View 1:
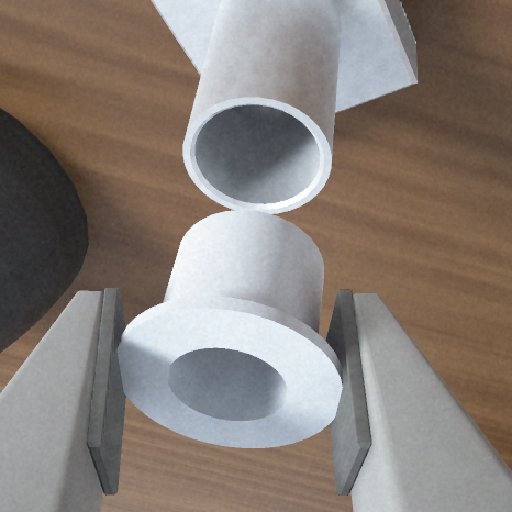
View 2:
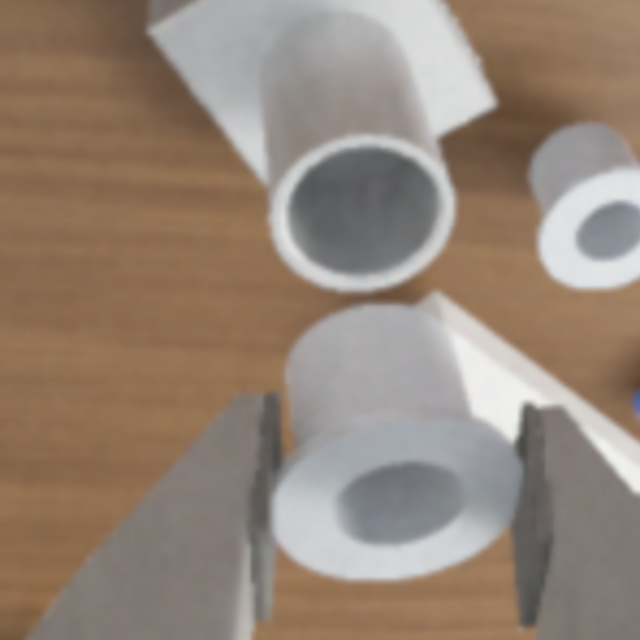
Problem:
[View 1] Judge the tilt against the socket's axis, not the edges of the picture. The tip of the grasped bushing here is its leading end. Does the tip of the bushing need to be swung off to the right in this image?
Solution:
No.

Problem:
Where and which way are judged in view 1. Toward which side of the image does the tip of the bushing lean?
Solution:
Right

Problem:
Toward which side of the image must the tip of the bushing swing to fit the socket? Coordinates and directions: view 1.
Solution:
Left

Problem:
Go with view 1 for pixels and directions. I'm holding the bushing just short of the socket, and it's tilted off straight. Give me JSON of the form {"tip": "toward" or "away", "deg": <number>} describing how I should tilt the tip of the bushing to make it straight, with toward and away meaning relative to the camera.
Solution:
{"tip": "toward", "deg": 5}

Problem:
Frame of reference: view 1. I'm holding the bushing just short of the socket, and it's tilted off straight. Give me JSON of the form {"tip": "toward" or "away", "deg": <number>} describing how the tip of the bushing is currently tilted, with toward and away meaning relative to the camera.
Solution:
{"tip": "away", "deg": 5}

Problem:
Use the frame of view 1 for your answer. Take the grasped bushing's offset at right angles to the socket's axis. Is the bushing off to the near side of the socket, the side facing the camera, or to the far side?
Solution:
near

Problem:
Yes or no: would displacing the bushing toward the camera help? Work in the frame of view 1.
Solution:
No

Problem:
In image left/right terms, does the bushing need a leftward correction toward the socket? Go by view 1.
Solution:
Yes

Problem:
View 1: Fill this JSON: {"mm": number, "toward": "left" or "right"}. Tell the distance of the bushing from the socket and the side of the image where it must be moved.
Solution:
{"mm": 1.8, "toward": "left"}

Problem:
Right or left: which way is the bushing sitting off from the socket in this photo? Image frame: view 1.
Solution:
right
